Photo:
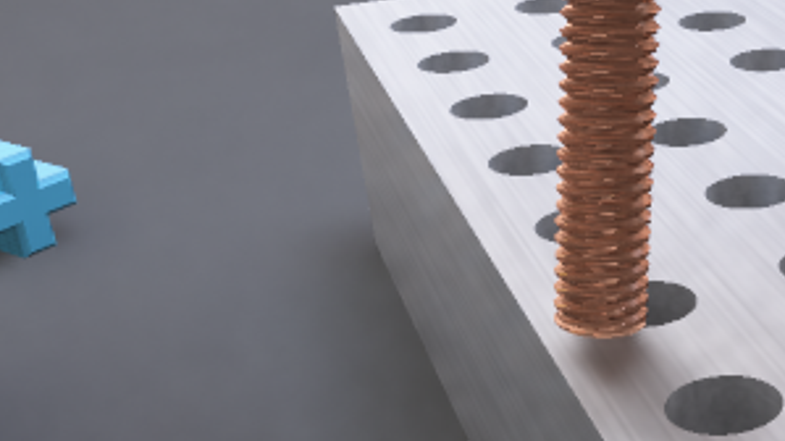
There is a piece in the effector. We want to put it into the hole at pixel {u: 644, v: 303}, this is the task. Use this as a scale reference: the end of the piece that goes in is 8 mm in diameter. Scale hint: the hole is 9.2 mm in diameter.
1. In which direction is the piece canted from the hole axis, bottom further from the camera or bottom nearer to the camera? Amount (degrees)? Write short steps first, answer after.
If it were straight, the piece would be seen about 63° from end-on
It's seen about 69° from end-on
Its top leans 69 - 63 = 6° further from the camera, so its bottom points nearer to the camera
=> nearer, 6 degrees
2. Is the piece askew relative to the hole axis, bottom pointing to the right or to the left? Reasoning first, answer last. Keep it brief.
Bottom at (600, 322)
20 mm back along its center line: (608, 85)
If it were straight, that would be at (575, 93)
The difference has a component of 32.9 px to the right
At about 12.86 px/mm, that's 32.9 / 12.86 = 2.6 mm
Its top leans asin(2.6 / 20) = 7° that way, so its bottom points to the left
=> left
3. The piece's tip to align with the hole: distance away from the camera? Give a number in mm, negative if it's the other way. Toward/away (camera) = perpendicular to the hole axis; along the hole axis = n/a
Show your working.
Bottom at (600, 322), hole at (644, 303)
Gap along the axis ≈ 1.4 mm
Pushed straight in, it lands at (601, 338)
Its miss has a component of 30.1 px nearer to the camera
Scale that way ≈ 5.22 px/mm
Offset = 30.1 / 5.22 = 5.8 mm
=> 5.8
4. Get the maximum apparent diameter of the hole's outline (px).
105 px
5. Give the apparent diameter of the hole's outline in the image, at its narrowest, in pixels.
46 px
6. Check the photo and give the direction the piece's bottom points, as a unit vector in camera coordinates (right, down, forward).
[-0.07, 0.93, 0.36]
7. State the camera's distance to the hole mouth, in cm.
13.8 cm
